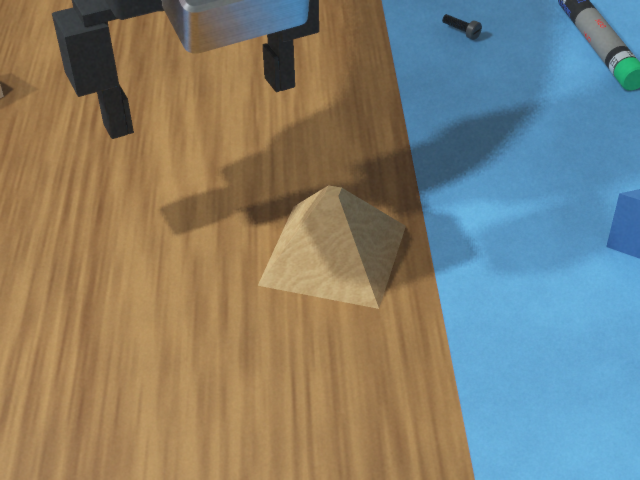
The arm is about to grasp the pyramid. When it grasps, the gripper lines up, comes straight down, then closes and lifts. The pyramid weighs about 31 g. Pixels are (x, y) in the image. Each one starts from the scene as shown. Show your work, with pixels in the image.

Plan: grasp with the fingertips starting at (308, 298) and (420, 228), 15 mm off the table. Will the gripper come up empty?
Way in: clear.
The fingers overlap it by 9 mm from their tips.
They meet a corner or a slope.
That's too steep for friction to hold.
Answer: Yes.

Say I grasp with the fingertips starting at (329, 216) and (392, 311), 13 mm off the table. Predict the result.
Way in: a finger hits the pyramid at (318, 192).
Answer: A finger hits the pyramid on the way in.
